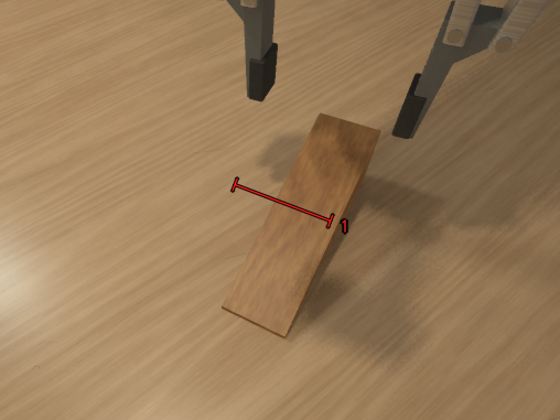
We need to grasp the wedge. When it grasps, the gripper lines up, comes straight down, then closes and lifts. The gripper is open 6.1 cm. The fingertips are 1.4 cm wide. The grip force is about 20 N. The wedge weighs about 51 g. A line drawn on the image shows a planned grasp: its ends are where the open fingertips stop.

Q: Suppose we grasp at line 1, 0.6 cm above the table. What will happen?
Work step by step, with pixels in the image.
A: Open fingertips: (234, 184) and (330, 220)
Way in: a finger hits the wedge at (353, 189).
Answer: A finger hits the wedge on the way in.
